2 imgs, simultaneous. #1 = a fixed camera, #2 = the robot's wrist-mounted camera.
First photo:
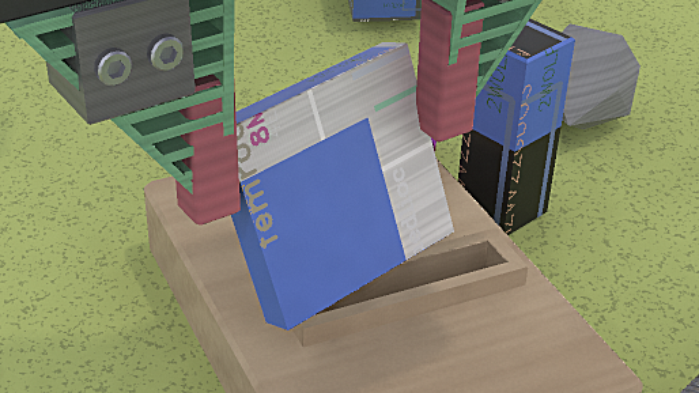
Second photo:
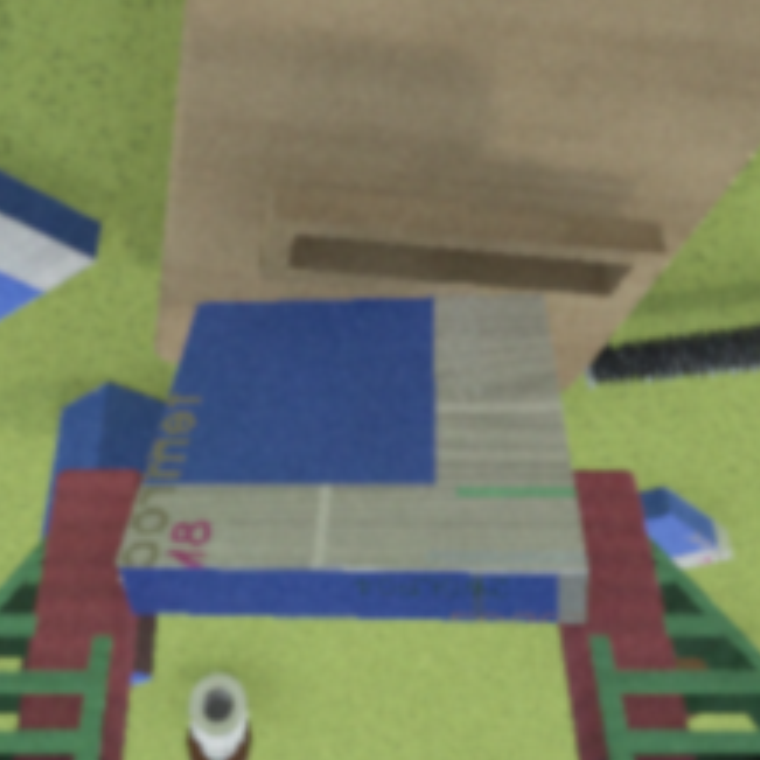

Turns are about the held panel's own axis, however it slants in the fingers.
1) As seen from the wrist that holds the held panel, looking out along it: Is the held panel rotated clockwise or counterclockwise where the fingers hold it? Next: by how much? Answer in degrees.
Counterclockwise, 6 degrees
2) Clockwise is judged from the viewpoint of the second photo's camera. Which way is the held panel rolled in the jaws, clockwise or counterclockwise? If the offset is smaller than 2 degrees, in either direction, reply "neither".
Counterclockwise
